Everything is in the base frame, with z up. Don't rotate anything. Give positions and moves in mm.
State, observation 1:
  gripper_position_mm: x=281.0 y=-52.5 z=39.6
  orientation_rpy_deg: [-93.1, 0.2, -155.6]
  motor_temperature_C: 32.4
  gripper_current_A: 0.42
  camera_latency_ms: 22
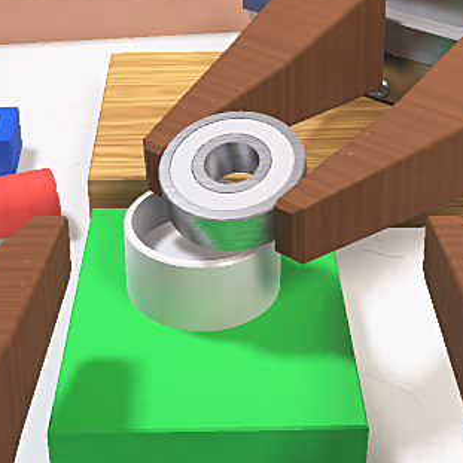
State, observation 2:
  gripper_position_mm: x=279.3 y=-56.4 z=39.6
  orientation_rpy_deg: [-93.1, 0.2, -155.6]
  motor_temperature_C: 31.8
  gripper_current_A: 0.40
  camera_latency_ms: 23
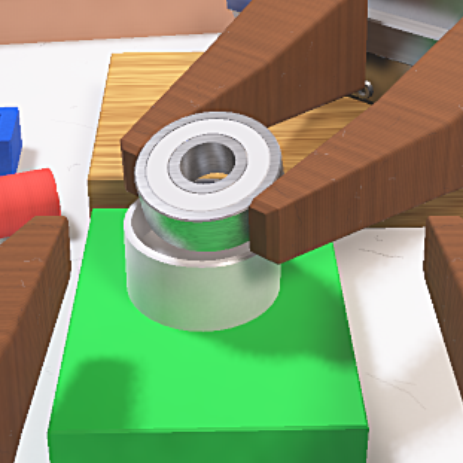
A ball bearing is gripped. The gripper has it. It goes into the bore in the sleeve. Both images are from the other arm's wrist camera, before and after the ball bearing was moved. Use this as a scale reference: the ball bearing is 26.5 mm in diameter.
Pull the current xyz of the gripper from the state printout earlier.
x=279.3 y=-56.4 z=39.6
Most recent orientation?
[-93.1, 0.2, -155.6]
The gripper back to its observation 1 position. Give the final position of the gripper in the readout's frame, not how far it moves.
x=281.0 y=-52.5 z=39.6
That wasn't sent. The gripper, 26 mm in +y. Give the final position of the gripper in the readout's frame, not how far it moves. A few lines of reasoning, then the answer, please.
Now at x=279.3 y=-56.4 z=39.6
Move by x=0.0 y=26.0 z=0.0
x: 279.3 + 0.0 = 279.3
y: -56.4 + 26.0 = -30.4
z: 39.6 + 0.0 = 39.6
Answer: x=279.3 y=-30.4 z=39.6
